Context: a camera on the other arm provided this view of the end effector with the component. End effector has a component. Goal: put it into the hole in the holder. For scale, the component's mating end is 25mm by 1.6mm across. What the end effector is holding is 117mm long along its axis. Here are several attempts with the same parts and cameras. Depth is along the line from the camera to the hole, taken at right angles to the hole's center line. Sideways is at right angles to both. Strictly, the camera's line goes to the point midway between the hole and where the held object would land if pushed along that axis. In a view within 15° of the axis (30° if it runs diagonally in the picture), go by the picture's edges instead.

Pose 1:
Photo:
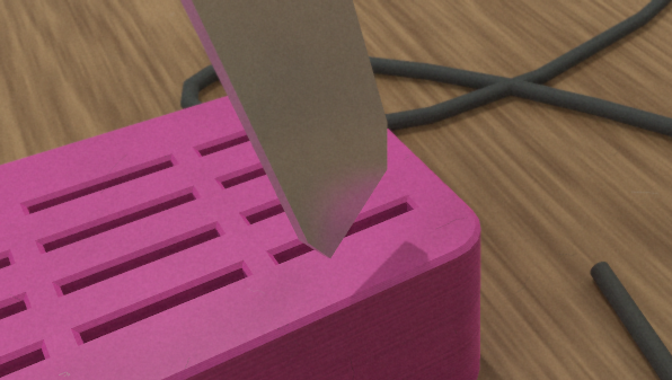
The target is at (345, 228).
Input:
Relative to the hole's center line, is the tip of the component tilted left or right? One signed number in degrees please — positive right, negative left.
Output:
8.7

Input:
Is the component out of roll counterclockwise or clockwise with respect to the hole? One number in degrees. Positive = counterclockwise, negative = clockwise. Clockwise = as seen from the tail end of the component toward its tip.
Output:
31.9
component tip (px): (357, 211)

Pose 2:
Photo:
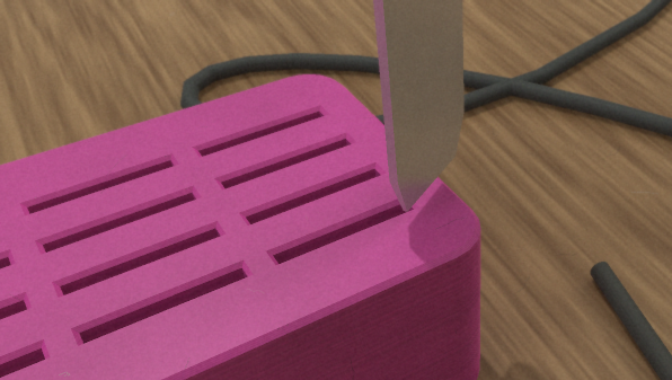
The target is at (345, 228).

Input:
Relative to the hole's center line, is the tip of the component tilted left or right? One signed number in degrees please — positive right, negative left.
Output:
-0.1

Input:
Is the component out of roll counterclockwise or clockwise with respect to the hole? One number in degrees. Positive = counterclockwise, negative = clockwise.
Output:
31.2
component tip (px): (430, 182)

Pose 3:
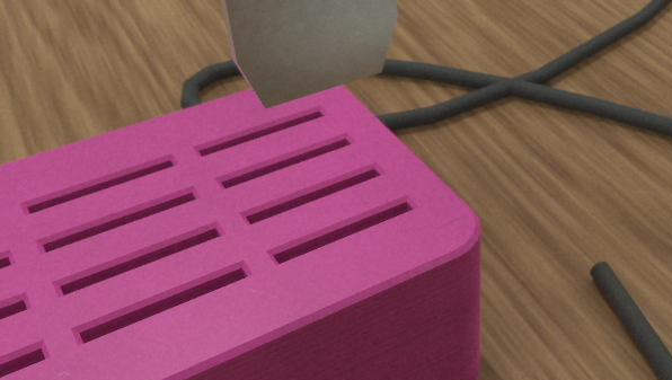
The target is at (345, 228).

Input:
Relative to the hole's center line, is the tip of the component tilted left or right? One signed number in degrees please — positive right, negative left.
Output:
-2.0

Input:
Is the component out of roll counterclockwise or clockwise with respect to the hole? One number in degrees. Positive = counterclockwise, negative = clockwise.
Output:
4.1
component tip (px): (324, 88)

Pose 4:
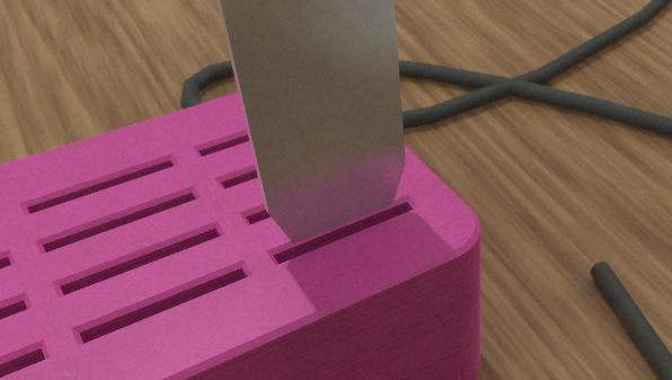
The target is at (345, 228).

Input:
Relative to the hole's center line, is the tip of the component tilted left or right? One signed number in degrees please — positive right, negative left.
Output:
-0.1

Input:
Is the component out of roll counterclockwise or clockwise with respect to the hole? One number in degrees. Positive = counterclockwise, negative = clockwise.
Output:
0.0
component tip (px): (343, 222)

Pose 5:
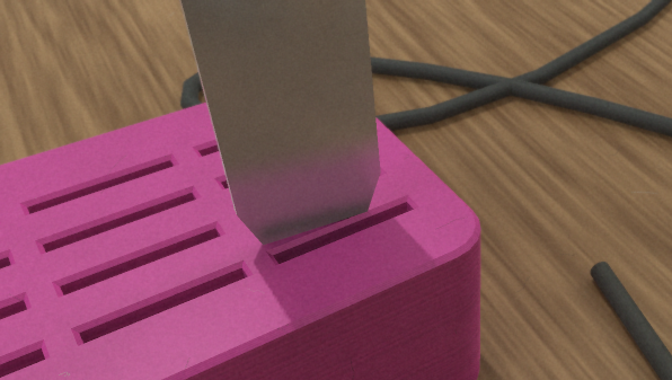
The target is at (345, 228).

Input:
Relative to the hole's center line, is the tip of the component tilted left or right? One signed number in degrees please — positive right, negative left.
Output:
-0.5

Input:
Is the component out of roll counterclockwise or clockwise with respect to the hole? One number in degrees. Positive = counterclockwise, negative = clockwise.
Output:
-5.3
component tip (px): (315, 226)

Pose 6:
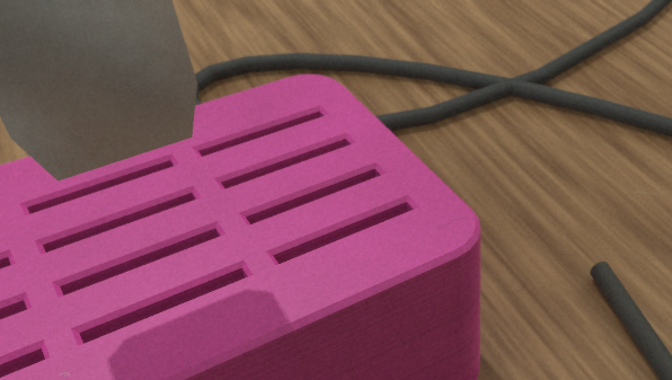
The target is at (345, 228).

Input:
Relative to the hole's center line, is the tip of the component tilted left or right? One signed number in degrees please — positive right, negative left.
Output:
1.7

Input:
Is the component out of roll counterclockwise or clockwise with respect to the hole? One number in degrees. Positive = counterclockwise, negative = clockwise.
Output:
0.0
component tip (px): (126, 157)

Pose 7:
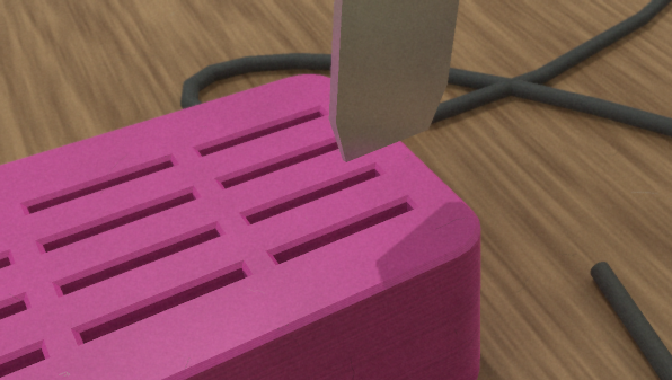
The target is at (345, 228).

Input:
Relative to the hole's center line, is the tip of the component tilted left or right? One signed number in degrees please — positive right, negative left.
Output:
-9.5

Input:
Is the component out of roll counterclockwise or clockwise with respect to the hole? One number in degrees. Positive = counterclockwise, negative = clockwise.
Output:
15.3
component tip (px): (387, 144)

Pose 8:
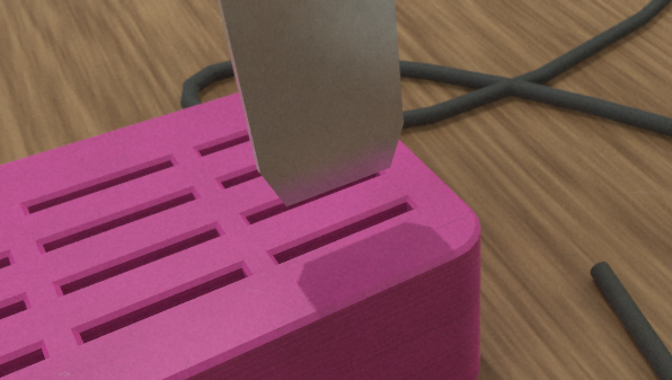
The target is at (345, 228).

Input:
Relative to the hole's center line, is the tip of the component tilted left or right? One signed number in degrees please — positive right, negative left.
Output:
0.0

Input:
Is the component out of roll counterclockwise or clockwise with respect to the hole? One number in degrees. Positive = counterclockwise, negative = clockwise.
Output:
0.0
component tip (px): (338, 185)
